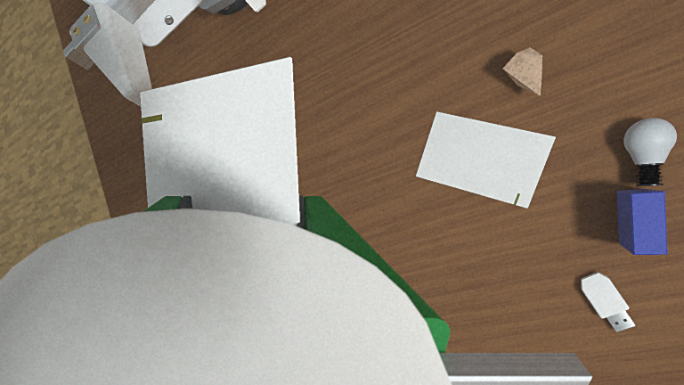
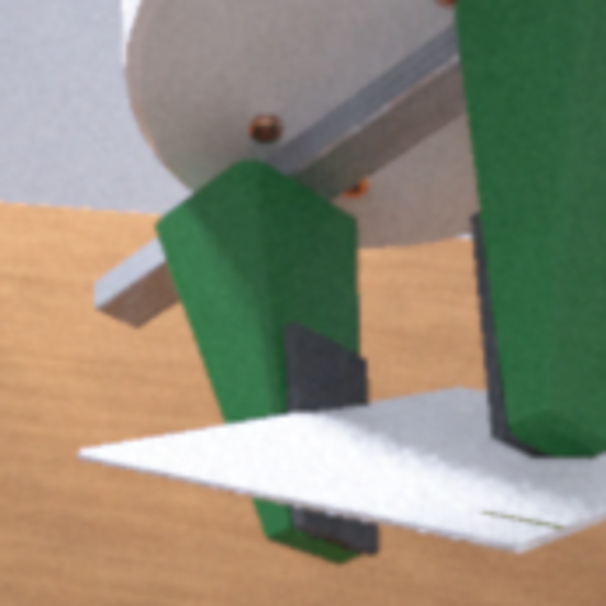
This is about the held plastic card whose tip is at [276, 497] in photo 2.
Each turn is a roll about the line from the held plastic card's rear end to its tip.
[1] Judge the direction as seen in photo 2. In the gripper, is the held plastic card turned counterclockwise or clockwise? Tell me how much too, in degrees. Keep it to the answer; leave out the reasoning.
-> clockwise, 29.8°

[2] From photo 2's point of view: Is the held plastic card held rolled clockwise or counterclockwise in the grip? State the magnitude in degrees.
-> clockwise, 29.8°

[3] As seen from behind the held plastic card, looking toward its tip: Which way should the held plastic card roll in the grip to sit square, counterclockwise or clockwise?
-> clockwise

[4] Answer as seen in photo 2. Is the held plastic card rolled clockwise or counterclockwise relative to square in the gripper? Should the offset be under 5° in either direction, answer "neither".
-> clockwise
